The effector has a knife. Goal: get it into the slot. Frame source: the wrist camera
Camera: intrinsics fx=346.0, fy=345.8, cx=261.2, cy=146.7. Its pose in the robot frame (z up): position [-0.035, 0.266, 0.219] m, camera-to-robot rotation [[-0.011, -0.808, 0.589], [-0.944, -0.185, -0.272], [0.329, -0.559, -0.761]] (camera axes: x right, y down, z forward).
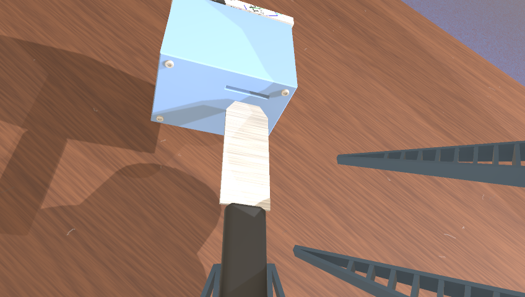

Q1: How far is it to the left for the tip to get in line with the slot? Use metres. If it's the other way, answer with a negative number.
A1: 0.000

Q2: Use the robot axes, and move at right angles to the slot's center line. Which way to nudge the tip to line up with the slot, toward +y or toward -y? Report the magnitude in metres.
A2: 0.002 m +y

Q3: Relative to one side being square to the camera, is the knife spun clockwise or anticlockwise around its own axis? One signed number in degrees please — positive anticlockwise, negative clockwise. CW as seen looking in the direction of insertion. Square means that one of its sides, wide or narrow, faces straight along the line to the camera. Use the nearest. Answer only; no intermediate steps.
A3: -16

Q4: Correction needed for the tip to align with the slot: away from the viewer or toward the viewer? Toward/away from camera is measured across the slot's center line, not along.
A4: Toward

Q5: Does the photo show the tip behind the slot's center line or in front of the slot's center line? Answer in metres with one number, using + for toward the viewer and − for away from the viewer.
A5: -0.006

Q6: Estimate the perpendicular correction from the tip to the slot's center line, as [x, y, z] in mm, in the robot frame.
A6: [0.0, 1.6, 5.8]

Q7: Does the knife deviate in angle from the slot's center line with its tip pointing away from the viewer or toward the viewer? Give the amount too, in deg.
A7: 0 deg

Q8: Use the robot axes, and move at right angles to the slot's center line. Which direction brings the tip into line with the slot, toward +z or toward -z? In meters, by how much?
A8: 0.006 m +z

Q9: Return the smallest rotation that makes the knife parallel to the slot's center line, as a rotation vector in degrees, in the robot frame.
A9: [0, 0, 0]

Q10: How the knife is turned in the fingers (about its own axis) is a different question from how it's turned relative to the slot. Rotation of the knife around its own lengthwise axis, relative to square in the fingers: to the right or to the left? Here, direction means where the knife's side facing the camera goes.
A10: Right
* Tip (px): (247, 104)
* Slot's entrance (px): (247, 92)
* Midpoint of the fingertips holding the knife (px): (244, 267)
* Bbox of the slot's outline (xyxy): [225, 85, 269, 99]
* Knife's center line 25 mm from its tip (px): (246, 137)
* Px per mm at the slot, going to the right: 1.7
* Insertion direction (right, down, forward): [-0.01, -0.81, 0.59]
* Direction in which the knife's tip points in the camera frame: [-0.01, -0.81, 0.59]
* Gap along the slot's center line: 0.003 m
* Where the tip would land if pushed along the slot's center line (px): (247, 99)
